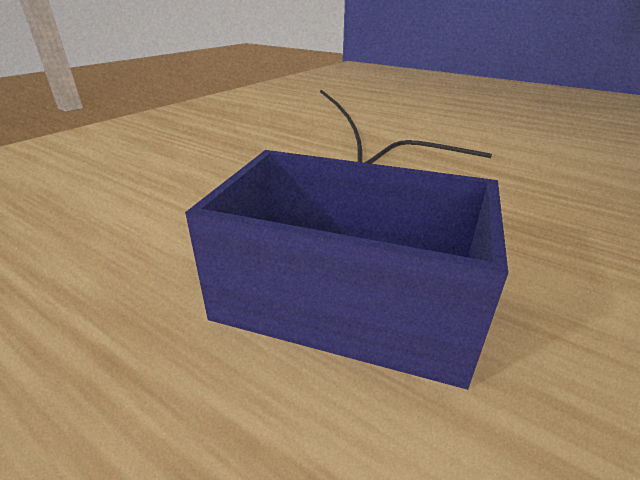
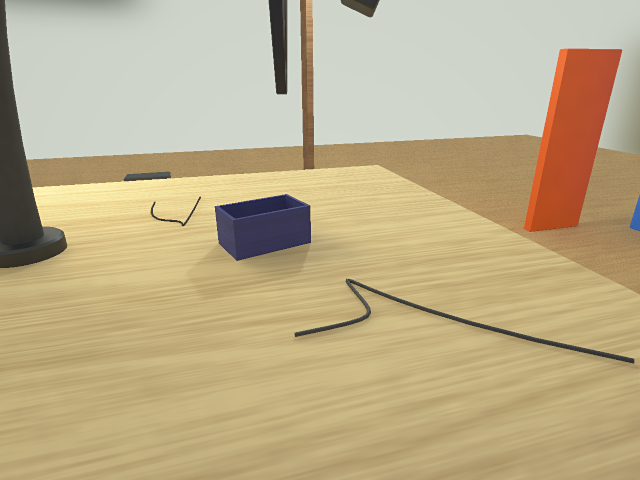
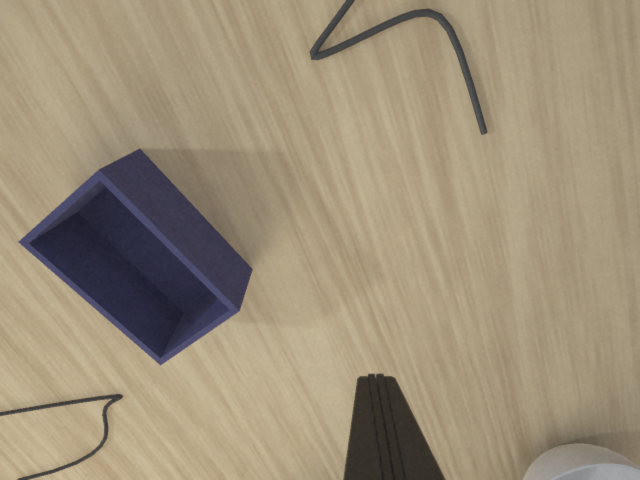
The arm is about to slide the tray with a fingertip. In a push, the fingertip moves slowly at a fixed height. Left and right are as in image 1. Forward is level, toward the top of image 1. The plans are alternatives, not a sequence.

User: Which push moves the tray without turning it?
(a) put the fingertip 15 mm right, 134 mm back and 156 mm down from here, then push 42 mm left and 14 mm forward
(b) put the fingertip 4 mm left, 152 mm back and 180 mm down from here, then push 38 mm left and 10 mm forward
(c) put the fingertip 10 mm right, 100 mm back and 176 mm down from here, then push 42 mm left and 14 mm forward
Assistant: (a)

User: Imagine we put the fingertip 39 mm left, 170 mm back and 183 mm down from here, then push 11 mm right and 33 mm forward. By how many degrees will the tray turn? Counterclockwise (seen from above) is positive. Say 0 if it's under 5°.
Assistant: 19

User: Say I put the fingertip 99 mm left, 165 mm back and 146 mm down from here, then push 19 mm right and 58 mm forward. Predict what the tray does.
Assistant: It slides, and turns clockwise by about 20° (seen from above).

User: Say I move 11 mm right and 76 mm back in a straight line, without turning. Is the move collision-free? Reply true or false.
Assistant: true

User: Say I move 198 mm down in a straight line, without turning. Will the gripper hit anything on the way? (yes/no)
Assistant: yes

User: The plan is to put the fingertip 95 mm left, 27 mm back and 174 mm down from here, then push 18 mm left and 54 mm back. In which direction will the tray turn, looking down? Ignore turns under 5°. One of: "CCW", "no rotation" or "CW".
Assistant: CCW

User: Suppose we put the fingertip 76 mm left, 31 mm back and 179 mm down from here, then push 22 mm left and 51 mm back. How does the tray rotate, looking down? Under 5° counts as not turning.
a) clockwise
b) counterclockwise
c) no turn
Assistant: b

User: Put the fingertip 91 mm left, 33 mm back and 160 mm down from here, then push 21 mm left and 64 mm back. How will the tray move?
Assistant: It slides, and turns counterclockwise by about 30° (seen from above).

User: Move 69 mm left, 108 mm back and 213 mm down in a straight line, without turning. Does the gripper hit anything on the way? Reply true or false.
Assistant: true
